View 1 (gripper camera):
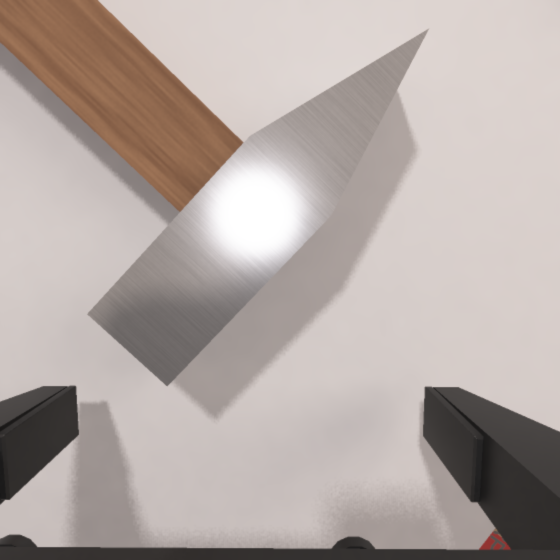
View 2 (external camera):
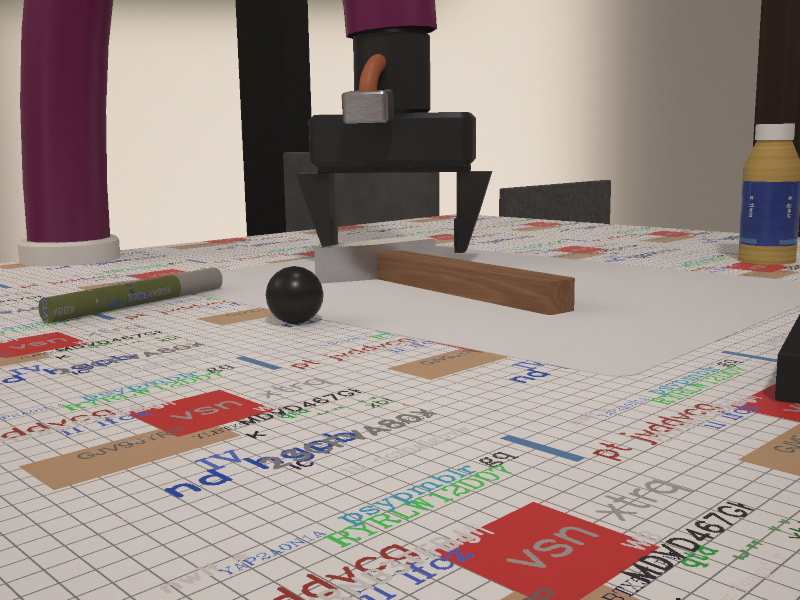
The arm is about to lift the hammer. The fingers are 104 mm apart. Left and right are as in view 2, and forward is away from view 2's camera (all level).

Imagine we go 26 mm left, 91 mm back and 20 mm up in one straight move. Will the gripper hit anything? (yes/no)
no
